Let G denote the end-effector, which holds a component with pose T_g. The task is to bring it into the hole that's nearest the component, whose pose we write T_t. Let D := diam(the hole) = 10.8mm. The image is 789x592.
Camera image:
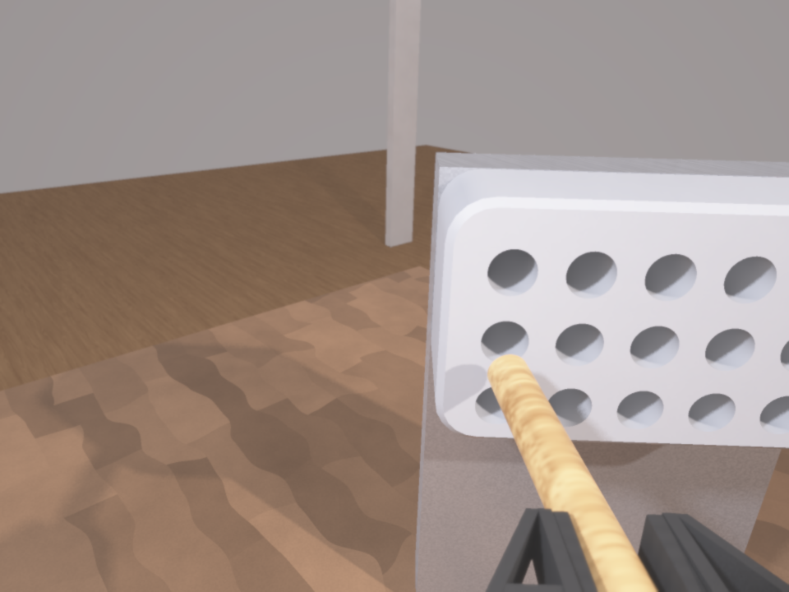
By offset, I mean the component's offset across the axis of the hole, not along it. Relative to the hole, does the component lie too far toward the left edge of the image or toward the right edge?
It lies too far toward the left edge.
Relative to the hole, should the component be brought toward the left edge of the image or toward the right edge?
It should be brought toward the right edge.
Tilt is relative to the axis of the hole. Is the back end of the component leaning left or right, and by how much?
Right, 6°
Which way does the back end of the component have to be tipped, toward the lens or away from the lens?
Toward the lens
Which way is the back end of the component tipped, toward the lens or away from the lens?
Away from the lens
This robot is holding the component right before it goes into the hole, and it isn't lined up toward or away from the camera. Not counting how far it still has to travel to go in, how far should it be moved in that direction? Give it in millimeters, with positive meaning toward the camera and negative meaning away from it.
+3.8 mm
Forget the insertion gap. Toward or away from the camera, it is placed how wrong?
Too far away from the camera
